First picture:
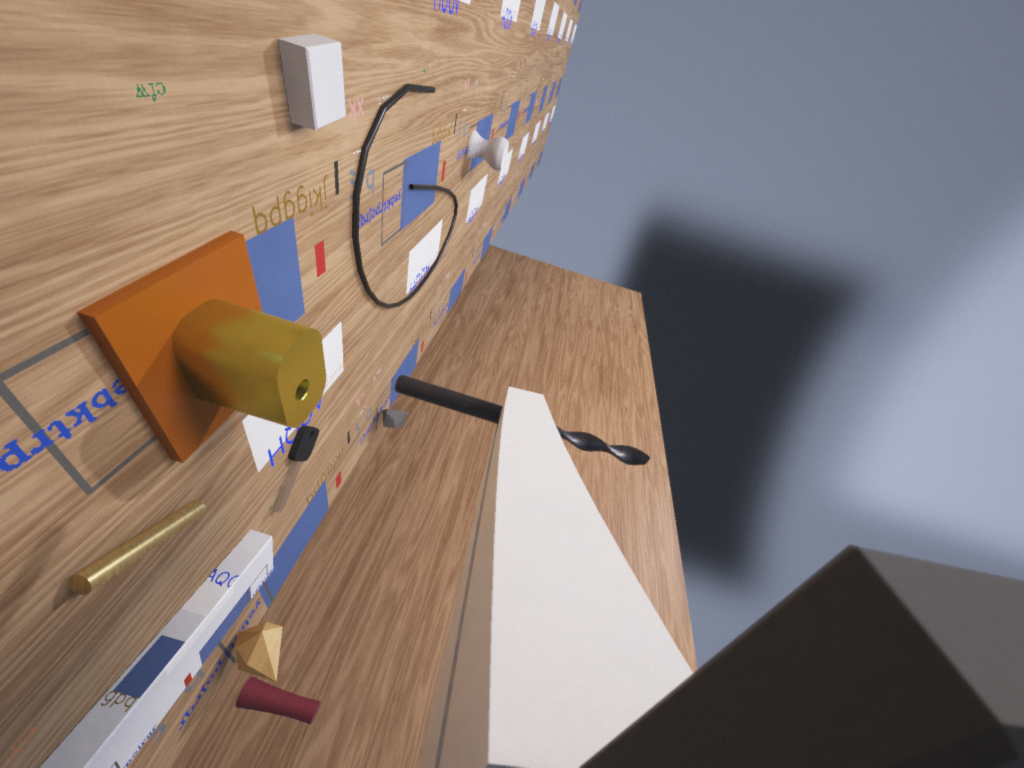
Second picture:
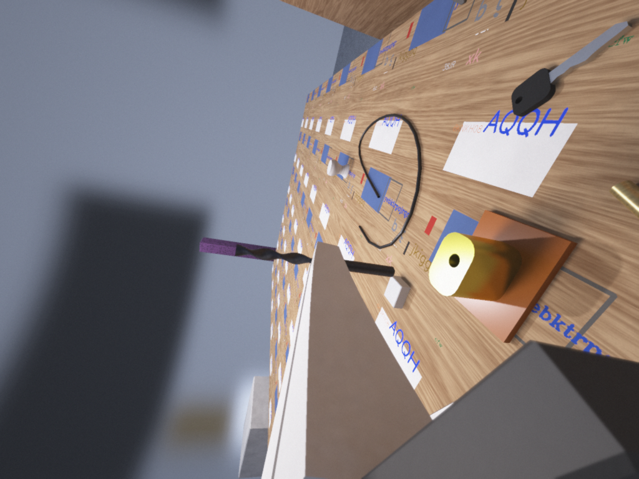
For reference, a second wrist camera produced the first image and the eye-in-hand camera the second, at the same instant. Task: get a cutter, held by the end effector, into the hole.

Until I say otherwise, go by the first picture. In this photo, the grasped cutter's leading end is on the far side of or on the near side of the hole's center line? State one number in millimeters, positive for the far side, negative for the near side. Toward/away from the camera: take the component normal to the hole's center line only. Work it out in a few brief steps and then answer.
The first picture: leading end at (397, 382), hole at (302, 390)
The second picture: leading end at (392, 271), hole at (454, 260)
Let g be the gap along the axis, d the offset away from the first picture's camera, and s the offset downward in the first picture
s ≈ -10.9 mm
In the first picture it looks 23.4 mm out along the axis: 0.91 g + 0.42 d + 0.02 s = 23.4
In the second picture it looks 11.2 mm across the axis (down is positive): -0.95 d - 0.31 s = 11.2
Solving: g = 29.8 mm, d = -8.2 mm
Answer: -8.2
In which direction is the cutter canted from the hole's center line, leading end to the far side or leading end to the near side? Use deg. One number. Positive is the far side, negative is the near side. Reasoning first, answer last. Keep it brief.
If it were straight, the cutter would be seen about 76° from end-on
It's seen about 76° from end-on
Its rear end leans 76 - 76 = 0°
Answer: 0
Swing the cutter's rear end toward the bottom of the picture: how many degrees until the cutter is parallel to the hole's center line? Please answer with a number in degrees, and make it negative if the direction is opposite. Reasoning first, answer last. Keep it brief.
Leading end at (397, 382)
50 mm back along its center line: (553, 431)
If it were straight, that would be at (553, 431)
The difference has a component of 0.0 px toward the bottom of the picture
At about 3.27 px/mm, that's 0.0 / 3.27 = 0.0 mm
Its rear end leans asin(0.0 / 50) = 0° that way
Answer: 0
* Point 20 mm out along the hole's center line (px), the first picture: (362, 408)
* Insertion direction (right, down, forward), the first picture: [-0.95, -0.30, -0.02]
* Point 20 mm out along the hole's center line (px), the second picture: (421, 255)
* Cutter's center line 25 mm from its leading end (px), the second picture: (348, 265)
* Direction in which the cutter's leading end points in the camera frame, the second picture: [0.96, 0.16, 0.24]
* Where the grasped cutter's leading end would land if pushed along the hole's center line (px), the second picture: (439, 278)
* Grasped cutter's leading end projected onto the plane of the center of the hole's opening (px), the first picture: (303, 353)
